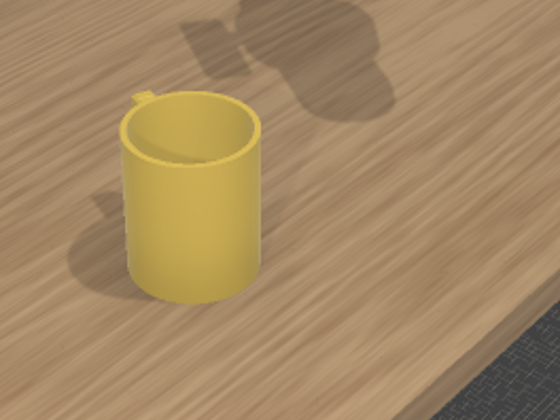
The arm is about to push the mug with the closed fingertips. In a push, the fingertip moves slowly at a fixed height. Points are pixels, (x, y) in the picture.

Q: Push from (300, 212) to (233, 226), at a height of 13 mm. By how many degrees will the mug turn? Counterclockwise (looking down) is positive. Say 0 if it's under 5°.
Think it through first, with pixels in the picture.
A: In the picture, it goes mostly left.
The center of mass is at (187, 200). Projected to the push's height, it's at (188, 236).
The push's line passes through the center of mass.
Pushing left, through the center of mass, slides it with almost no turn.
Answer: 0
